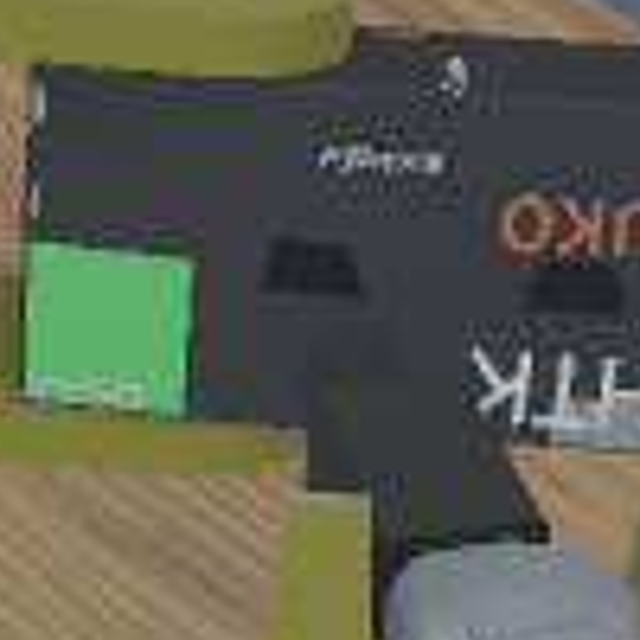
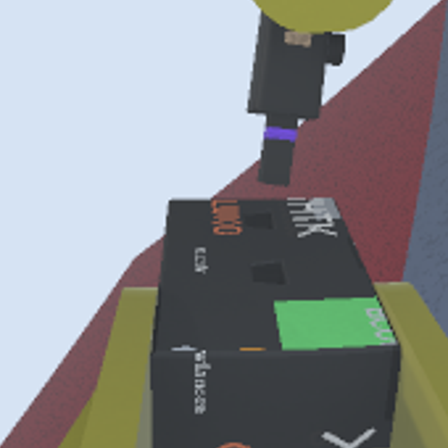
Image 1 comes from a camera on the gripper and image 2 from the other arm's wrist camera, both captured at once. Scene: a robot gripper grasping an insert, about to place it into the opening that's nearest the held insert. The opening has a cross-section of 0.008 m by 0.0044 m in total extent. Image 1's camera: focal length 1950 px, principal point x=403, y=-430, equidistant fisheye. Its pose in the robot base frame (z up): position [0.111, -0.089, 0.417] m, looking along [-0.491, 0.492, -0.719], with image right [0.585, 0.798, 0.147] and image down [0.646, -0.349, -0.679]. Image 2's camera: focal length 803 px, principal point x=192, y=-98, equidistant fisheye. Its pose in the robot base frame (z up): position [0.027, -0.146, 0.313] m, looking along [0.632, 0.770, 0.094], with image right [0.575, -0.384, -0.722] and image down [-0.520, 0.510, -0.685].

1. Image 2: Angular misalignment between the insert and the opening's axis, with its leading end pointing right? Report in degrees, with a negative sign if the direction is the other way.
-7

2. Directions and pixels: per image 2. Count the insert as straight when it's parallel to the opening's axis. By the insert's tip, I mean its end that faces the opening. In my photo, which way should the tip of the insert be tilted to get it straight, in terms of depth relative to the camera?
Away from the camera

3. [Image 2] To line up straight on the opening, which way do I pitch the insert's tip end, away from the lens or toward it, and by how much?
Away from the lens, 18°

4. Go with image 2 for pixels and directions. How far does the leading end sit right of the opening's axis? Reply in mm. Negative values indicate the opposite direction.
0.1

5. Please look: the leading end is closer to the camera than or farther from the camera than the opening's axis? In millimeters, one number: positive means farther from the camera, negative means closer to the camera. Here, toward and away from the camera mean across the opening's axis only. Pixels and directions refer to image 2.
2.9

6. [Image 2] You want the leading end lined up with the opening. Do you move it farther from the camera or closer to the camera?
closer
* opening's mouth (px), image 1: x=312, y=271
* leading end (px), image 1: x=345, y=349
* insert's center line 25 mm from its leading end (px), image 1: x=458, y=580
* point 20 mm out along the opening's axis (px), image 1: x=299, y=390
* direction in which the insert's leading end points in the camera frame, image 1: [-0.29, -0.22, 0.93]
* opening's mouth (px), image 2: x=268, y=271
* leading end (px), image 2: x=271, y=184
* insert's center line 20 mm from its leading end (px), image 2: x=291, y=45
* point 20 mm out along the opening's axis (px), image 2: x=272, y=138
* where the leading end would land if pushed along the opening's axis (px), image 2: x=269, y=263
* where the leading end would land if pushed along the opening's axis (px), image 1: x=349, y=278

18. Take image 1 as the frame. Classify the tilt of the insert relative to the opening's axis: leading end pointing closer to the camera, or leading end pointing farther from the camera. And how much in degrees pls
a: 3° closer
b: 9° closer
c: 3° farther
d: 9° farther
b

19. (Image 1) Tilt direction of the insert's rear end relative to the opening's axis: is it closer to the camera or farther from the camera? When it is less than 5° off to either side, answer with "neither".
farther
